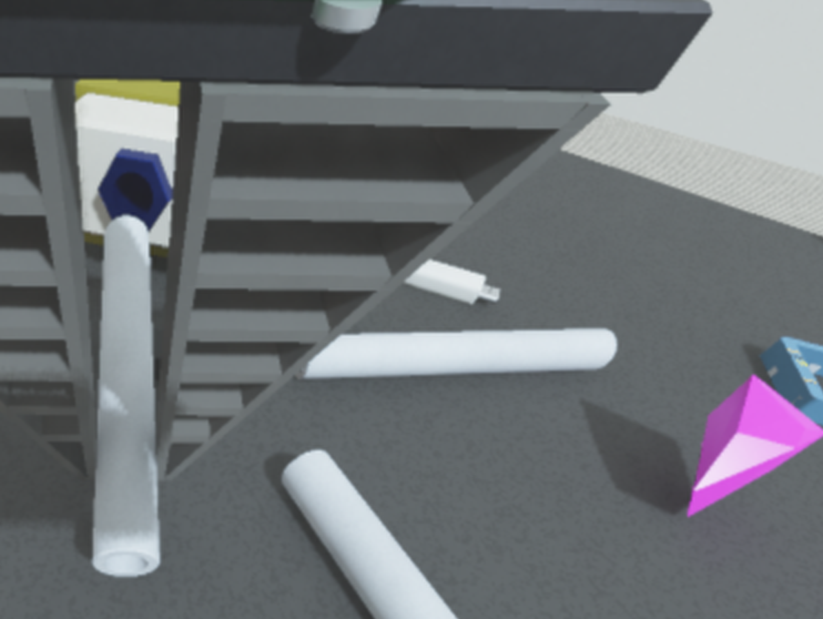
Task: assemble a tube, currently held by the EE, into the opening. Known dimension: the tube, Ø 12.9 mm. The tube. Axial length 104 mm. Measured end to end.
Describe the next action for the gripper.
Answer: Tilt the tube's tail end 16 deg to the left and 9 deg toward the top of the picture, pivoting on its tip. Move the tube 4.1 mm to the left and 3.5 mm toward the top of the picture. Then guide it straight in.
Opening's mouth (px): (132, 196)
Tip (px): (126, 238)
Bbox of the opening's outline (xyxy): [112, 171, 153, 218]
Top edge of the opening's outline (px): (132, 171)
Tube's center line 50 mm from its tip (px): (126, 361)
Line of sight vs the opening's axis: 26 deg
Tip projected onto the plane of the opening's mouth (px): (145, 209)
